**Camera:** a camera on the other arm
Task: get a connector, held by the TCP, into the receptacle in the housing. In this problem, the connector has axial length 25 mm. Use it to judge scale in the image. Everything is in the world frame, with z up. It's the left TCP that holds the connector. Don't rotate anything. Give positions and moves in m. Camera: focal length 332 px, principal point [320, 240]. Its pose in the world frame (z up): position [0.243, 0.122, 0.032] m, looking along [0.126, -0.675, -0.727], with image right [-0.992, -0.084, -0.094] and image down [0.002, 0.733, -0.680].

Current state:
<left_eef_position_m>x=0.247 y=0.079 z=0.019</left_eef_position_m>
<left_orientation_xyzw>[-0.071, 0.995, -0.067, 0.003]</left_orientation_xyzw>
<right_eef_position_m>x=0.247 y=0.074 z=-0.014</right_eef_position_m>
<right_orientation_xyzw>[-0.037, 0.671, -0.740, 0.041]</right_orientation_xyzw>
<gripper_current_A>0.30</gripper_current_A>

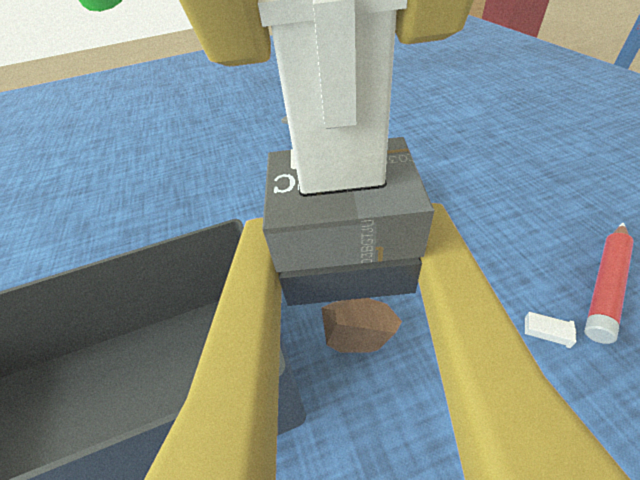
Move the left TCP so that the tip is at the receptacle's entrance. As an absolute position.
x=0.247 y=0.079 z=0.019

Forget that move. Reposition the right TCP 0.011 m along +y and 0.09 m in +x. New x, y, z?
x=0.337 y=0.085 z=-0.014
